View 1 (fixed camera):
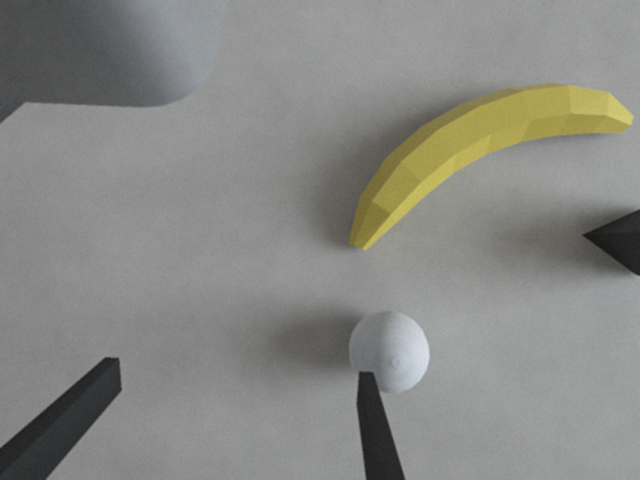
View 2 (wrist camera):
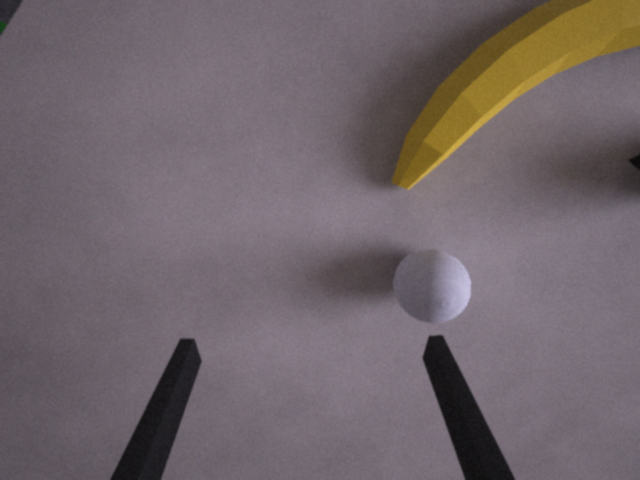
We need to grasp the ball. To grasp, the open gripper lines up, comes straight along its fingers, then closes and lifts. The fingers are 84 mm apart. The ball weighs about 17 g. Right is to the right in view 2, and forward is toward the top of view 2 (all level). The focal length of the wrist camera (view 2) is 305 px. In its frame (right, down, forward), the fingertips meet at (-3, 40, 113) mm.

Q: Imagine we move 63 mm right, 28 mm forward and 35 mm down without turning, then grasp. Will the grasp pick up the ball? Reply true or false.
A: false
